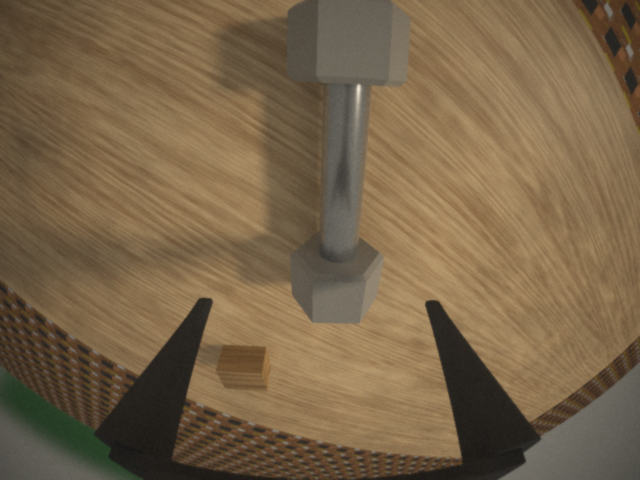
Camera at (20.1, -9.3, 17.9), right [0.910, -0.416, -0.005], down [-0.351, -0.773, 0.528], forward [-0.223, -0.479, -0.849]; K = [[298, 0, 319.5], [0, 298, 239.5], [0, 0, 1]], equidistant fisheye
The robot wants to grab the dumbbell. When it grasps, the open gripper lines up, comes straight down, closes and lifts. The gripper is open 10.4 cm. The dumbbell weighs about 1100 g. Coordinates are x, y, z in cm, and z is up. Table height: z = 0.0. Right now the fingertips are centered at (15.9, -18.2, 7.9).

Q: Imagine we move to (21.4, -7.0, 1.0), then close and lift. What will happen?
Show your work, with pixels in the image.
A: Open fingertips: (230, 33) and (421, 37)
Their height above the table: 1.0 cm
Way in: clear.
The fingers overlap it by 4.2 cm from their tips.
Width at the pads: 5.9 cm
Once gripped, the pads press on it head-on.
Weight: about 1100 g
Center of mass: (342, 175), 8.0 cm horizontally from the middle of where it's gripped
That's more twist than the pads can resist.
Answer: It swings in the fingers, since they grip too far from its center of mass.
